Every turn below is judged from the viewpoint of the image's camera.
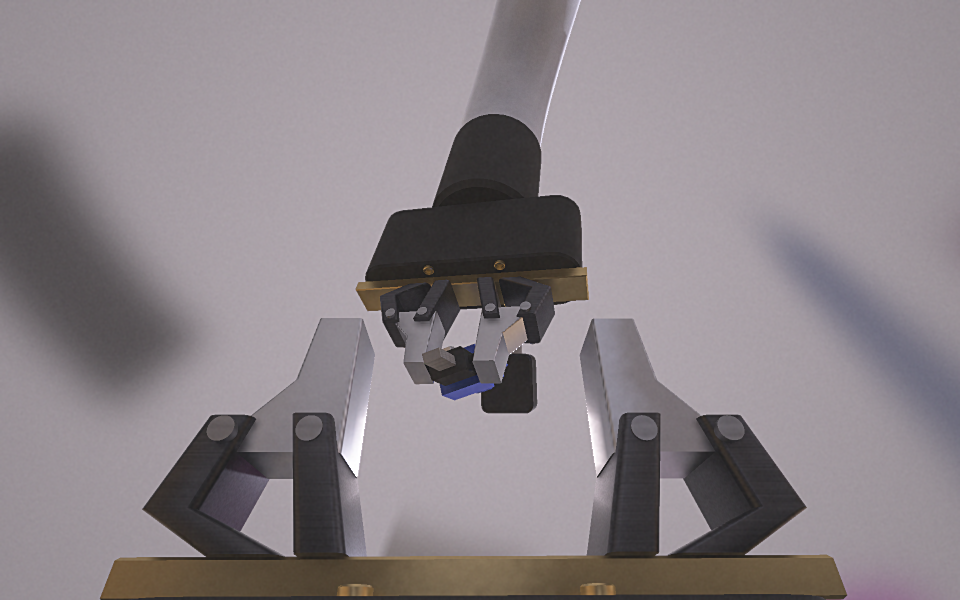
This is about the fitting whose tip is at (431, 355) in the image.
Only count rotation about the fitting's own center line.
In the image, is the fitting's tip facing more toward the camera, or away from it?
toward

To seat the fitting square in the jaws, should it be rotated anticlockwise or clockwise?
clockwise

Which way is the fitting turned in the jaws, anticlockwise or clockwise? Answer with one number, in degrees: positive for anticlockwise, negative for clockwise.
+17
